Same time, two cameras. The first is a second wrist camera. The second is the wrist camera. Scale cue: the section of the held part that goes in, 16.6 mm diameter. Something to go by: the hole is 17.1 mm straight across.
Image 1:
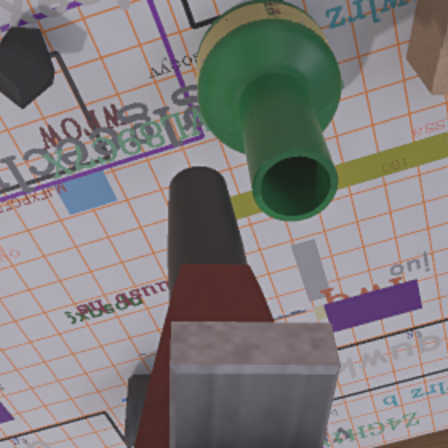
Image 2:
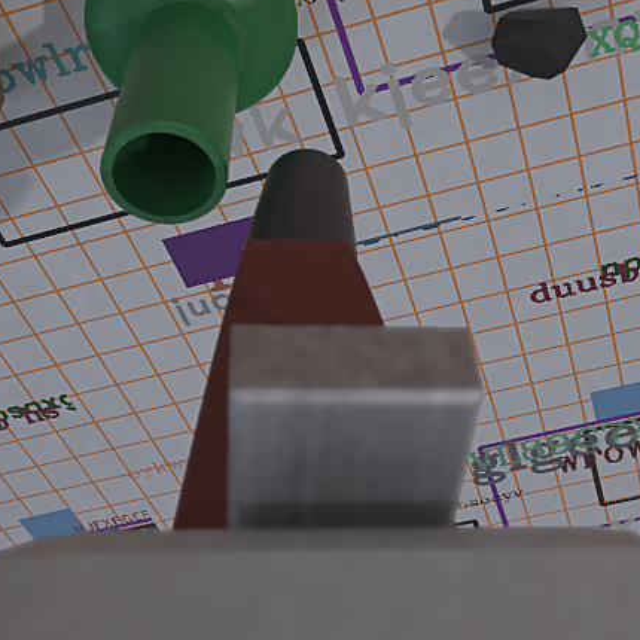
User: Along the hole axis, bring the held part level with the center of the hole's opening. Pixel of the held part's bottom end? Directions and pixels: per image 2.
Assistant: [306, 181]
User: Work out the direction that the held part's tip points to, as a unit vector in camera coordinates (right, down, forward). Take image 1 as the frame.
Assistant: [-0.13, -0.71, 0.69]
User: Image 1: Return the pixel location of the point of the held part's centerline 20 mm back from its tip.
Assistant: [205, 249]
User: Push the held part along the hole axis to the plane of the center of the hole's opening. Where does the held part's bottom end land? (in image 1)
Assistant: [197, 185]
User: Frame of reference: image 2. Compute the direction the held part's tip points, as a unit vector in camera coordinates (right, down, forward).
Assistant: [0.01, -0.48, 0.88]
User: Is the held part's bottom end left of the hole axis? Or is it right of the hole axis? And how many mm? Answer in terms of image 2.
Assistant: right, 24 mm
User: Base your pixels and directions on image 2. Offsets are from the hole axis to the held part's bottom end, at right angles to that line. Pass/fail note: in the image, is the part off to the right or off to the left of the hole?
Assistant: Off to the right
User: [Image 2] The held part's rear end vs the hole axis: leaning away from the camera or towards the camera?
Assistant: towards
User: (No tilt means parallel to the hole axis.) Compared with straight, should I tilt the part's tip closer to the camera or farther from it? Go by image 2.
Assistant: Closer to the camera.
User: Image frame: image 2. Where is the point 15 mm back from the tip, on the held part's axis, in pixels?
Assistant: [302, 230]
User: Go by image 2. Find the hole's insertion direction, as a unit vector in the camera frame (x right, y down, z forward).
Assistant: [-0.03, -0.60, 0.80]
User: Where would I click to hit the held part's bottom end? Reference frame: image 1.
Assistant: [197, 188]
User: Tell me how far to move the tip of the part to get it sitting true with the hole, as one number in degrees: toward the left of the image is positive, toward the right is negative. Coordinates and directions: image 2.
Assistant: 4°
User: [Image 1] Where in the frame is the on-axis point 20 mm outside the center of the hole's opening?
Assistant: [308, 236]
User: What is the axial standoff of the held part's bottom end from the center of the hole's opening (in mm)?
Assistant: 1 mm
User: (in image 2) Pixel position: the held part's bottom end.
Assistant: [306, 185]
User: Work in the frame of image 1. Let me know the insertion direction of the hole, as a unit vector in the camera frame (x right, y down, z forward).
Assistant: [-0.09, -0.60, 0.79]
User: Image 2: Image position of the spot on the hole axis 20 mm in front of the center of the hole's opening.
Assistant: [149, 253]
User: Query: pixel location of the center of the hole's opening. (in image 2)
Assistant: [164, 175]
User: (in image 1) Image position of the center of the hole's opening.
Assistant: [295, 187]
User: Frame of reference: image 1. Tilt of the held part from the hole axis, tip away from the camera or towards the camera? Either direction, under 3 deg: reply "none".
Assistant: towards
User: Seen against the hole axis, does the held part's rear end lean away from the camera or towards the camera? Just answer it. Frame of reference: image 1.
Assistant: away
